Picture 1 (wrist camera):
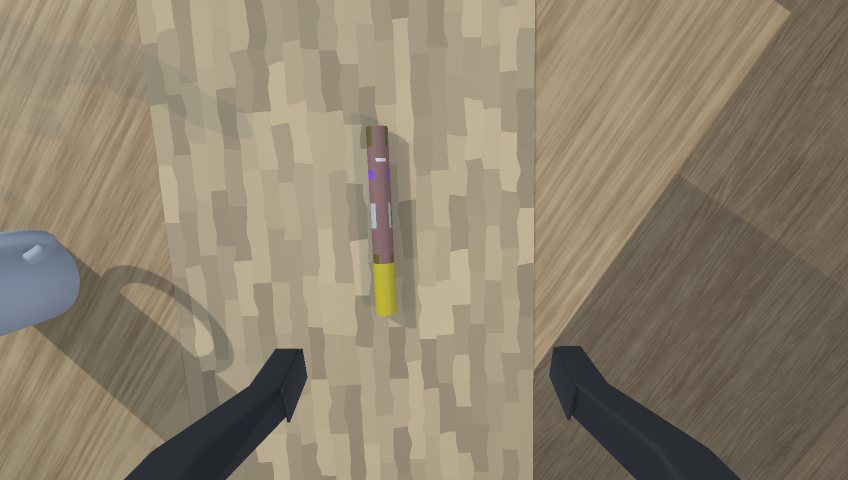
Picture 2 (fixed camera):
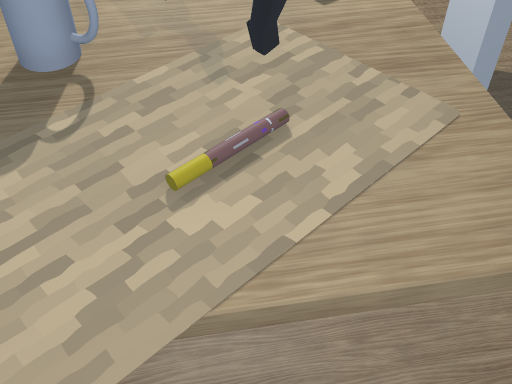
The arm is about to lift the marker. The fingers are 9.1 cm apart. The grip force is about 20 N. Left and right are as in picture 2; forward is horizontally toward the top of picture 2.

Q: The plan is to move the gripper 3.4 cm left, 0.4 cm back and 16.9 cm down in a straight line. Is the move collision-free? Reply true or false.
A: false
